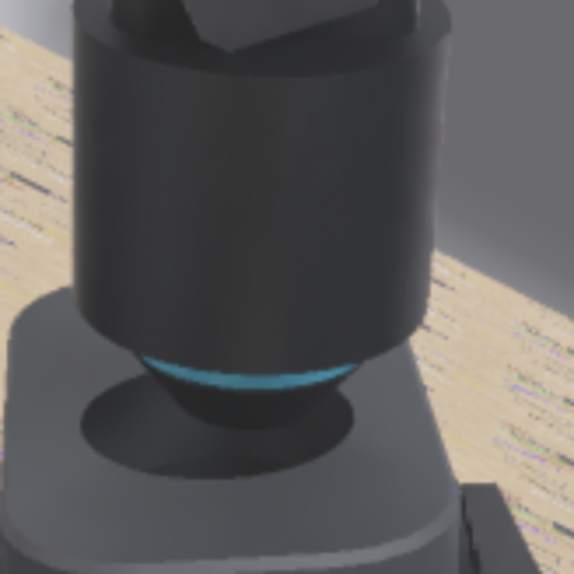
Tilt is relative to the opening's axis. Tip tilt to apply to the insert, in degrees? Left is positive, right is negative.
-3.3°
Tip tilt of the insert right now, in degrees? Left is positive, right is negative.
+3.3°
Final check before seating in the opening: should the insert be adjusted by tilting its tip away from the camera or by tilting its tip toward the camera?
It should be adjusted by tilting its tip 3.7° toward the camera.
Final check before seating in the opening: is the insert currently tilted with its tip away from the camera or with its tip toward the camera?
It is tilted with its tip 3.7° away from the camera.
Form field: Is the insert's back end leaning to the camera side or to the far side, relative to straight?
The back end leans 3.7° to the camera side.
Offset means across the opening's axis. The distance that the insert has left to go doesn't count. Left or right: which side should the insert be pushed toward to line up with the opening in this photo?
left
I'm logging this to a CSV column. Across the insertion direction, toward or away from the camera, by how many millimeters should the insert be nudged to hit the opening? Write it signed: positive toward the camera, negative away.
-2.5
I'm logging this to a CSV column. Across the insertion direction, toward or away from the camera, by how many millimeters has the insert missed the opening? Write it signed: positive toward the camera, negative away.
2.5
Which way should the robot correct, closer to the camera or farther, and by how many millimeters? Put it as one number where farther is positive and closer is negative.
+2.5 mm
